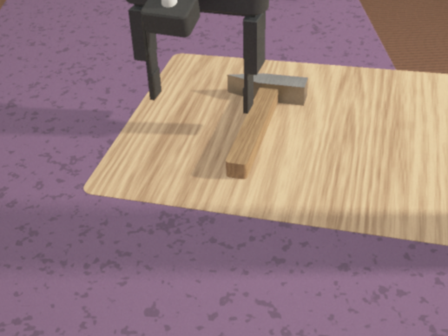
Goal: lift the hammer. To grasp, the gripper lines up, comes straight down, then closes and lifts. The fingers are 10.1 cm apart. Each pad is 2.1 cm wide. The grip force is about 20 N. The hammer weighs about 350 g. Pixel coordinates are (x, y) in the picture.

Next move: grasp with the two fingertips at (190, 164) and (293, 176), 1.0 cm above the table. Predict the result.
It swings in the fingers, since they grip too far from its center of mass.
